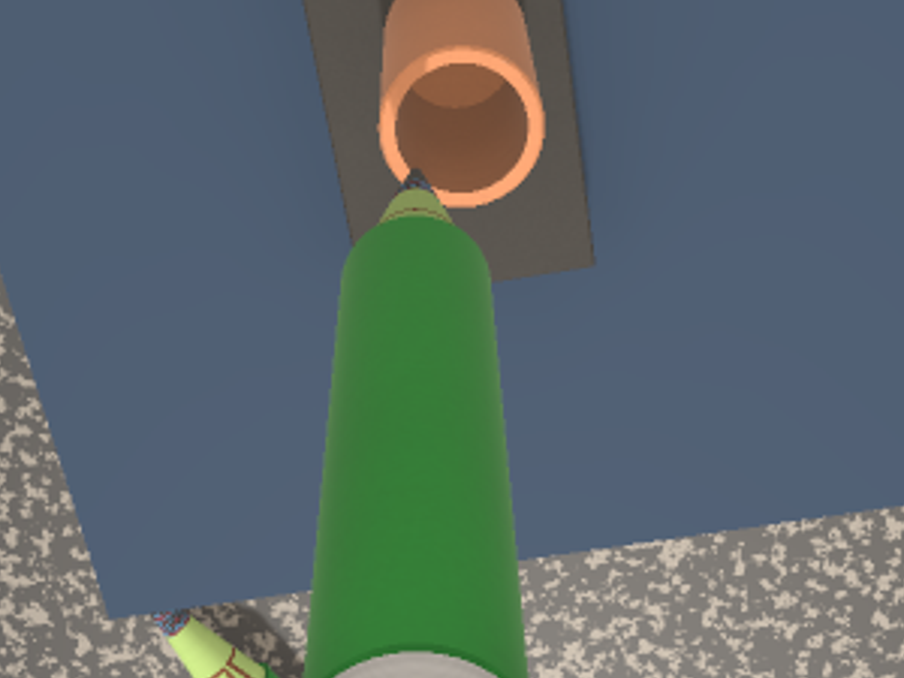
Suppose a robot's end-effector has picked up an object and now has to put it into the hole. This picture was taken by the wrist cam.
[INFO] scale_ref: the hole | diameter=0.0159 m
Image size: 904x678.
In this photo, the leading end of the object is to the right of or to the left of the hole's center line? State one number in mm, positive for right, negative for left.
-5.7

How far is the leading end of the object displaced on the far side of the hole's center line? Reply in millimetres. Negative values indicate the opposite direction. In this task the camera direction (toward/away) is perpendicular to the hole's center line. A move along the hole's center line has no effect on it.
5.1

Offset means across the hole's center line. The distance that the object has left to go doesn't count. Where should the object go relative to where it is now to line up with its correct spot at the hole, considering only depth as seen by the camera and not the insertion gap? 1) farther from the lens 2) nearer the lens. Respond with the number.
2
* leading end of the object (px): [415, 173]
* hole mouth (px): [461, 129]
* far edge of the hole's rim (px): [463, 192]
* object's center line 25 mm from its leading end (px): [415, 252]
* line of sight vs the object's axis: 19 degrees
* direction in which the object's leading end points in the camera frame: [0.00, -0.51, 0.86]
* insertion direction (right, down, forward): [0.00, -0.51, 0.86]
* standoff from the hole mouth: 0.6 mm
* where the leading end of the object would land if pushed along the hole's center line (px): [415, 172]
